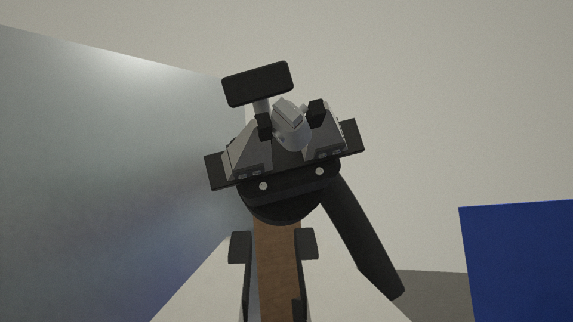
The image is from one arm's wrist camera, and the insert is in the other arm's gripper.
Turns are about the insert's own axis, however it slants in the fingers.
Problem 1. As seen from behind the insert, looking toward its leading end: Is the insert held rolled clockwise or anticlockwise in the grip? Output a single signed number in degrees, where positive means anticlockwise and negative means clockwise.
-30

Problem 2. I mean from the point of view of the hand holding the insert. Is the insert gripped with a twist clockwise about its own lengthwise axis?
yes

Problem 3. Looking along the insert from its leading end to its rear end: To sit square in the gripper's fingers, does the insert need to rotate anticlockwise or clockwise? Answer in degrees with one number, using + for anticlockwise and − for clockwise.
-30
